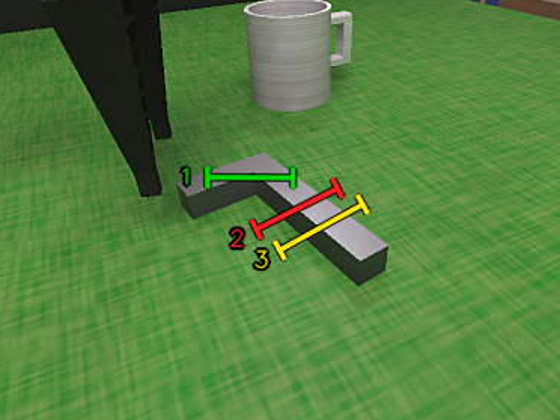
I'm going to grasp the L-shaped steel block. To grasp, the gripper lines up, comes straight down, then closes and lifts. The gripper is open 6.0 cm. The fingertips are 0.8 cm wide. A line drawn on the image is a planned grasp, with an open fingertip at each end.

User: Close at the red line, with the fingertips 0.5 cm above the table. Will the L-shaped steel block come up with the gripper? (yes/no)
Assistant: yes
